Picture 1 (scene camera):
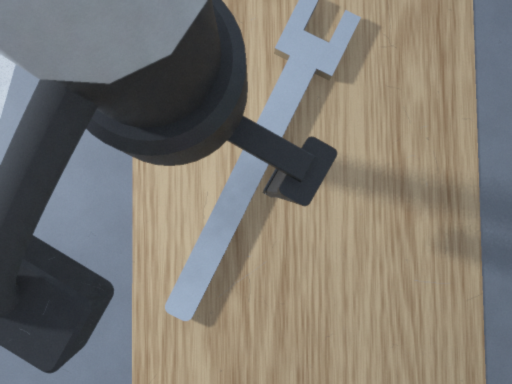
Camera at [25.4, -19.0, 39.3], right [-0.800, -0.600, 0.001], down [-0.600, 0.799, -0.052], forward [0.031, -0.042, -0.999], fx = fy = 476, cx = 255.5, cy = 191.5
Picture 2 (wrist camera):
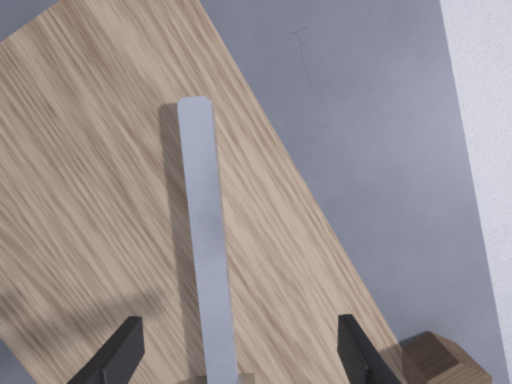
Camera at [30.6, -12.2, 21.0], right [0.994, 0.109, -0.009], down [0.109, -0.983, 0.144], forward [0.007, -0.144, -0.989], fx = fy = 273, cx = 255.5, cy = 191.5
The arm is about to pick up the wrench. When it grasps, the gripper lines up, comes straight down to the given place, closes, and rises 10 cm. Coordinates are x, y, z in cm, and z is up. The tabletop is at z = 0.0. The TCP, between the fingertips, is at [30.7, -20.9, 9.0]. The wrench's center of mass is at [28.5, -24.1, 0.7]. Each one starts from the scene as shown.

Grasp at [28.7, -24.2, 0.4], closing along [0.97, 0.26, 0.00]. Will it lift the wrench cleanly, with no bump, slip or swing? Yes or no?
Yes

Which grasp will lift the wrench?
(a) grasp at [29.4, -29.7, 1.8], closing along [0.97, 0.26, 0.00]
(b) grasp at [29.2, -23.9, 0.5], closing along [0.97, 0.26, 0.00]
(b)

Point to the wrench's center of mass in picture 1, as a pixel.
[262, 144]

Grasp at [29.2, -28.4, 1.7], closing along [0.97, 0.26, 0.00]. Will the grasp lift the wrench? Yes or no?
No

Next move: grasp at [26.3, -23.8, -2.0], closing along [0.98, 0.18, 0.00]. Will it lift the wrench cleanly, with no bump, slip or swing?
No.

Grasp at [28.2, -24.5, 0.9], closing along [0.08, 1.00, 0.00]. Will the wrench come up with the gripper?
No.

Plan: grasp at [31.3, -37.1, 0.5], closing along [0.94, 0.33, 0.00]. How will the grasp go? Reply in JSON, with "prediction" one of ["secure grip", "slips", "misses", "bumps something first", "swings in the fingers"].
{"prediction": "swings in the fingers"}

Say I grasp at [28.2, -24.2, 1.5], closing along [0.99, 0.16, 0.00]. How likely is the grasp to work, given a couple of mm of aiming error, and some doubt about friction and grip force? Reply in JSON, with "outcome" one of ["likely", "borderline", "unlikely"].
{"outcome": "borderline"}

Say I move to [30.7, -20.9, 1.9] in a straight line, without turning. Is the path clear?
Yes

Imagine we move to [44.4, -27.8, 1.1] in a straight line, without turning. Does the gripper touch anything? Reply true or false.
true
